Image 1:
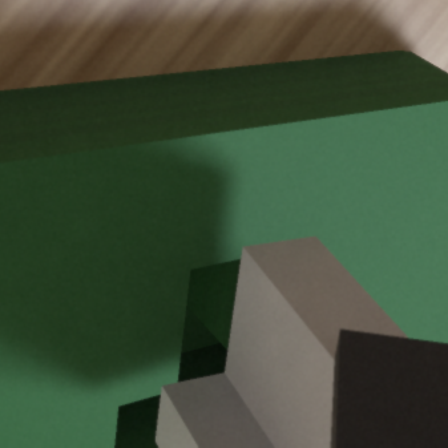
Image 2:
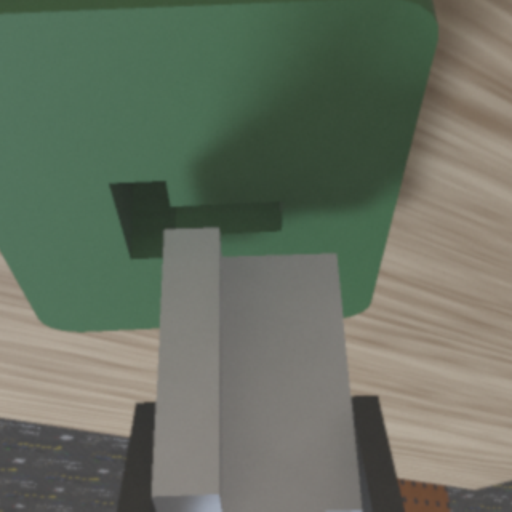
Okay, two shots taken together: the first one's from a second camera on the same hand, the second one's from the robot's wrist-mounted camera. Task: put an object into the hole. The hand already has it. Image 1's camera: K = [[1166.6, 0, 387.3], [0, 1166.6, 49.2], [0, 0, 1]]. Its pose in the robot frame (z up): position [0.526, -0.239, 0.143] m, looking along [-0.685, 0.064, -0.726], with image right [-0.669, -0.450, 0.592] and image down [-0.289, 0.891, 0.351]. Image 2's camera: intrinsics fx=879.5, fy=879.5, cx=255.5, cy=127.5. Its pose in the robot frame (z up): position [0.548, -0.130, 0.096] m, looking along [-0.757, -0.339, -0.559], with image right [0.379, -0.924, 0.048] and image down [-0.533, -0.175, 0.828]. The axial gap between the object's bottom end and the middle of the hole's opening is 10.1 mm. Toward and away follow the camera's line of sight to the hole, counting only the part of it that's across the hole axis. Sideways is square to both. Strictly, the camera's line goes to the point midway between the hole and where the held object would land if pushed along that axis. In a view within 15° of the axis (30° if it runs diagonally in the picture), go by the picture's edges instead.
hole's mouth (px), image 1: [215, 350]
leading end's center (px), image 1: [265, 332]
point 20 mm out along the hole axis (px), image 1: [288, 431]
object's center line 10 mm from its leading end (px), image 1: [298, 376]
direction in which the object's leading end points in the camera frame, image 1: [-0.51, -0.38, 0.78]
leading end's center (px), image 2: [253, 272]
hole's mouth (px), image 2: [201, 220]
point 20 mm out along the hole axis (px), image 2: [203, 326]
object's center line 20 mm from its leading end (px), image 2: [256, 380]
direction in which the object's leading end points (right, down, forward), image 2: [-0.03, -0.77, 0.64]
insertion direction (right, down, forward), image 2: [-0.05, -0.83, 0.56]
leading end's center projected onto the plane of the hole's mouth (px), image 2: [250, 221]
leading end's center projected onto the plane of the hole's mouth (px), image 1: [229, 295]

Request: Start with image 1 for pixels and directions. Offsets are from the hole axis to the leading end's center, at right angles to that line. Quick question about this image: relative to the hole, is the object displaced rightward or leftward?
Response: It's displaced rightward.

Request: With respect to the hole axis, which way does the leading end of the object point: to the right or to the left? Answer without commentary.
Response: right

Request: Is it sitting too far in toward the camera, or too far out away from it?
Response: Too far in toward the camera

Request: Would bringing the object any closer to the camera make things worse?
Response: Yes

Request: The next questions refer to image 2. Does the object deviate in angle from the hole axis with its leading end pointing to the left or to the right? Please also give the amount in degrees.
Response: 1.3 degrees right
